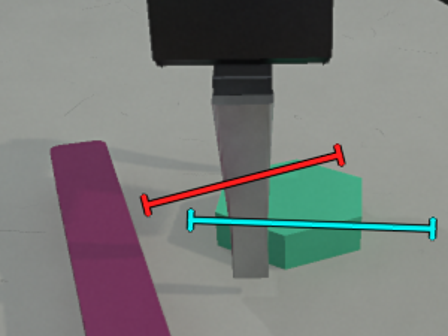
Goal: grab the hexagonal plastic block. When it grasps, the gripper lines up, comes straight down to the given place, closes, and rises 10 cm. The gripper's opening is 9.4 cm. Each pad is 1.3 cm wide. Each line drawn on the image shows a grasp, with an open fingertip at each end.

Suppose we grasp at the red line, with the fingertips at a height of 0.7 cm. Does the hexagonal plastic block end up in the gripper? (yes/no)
no
